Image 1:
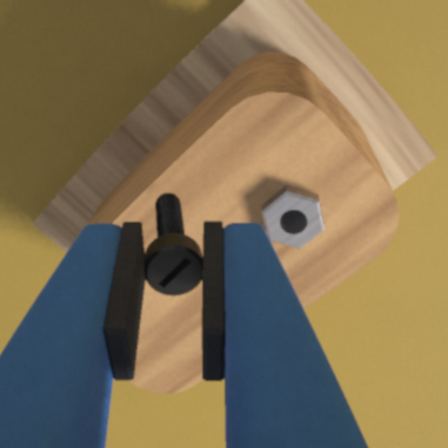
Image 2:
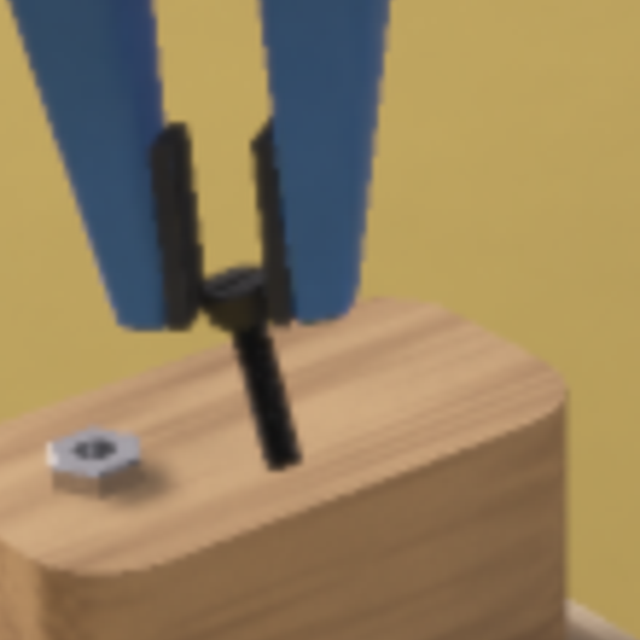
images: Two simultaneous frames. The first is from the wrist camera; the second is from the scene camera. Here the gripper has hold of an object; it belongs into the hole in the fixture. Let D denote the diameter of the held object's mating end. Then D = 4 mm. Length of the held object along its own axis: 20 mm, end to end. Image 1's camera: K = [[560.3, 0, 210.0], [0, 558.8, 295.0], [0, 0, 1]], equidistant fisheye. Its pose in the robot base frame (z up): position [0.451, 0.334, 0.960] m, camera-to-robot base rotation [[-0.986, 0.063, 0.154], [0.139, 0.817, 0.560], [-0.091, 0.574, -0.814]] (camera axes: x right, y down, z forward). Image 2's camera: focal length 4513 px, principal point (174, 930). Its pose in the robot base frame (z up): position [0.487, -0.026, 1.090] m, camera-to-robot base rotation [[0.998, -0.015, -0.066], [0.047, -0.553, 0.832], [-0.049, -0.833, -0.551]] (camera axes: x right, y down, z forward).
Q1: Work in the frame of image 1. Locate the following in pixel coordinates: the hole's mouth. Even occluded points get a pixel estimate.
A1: (293, 222)
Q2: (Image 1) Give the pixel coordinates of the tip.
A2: (167, 203)
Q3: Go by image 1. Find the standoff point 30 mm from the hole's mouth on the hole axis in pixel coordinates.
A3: (302, 345)
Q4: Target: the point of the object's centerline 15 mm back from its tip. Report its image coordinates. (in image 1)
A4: (172, 252)
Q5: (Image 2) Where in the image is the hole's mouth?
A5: (95, 449)
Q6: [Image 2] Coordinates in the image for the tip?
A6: (284, 462)
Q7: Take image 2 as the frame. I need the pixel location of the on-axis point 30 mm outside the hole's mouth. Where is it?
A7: (77, 171)
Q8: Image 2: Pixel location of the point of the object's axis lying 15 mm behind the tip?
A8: (248, 325)
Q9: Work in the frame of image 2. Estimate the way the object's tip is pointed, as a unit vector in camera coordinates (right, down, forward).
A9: [0.24, 0.83, 0.50]
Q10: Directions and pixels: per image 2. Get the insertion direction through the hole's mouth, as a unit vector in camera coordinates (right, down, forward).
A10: [0.05, 0.83, 0.55]
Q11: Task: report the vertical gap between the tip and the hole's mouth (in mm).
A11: 1.0 mm
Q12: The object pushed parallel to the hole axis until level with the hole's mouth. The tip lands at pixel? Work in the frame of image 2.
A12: (284, 471)
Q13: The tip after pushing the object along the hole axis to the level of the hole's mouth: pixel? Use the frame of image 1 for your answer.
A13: (168, 200)
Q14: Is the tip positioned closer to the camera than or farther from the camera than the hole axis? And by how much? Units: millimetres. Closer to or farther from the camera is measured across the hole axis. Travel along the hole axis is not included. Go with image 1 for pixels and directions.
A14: closer, 0.9 mm
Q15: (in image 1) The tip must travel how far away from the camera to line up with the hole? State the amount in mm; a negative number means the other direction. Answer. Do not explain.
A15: 0.9
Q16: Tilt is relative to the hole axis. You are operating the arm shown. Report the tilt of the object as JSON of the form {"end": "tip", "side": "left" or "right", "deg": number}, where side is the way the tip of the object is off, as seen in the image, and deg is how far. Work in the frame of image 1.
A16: {"end": "tip", "side": "left", "deg": 11.3}
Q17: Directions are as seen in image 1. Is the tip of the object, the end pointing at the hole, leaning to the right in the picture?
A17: No
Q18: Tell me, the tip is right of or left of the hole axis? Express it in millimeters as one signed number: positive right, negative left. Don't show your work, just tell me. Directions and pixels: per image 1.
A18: -19.8
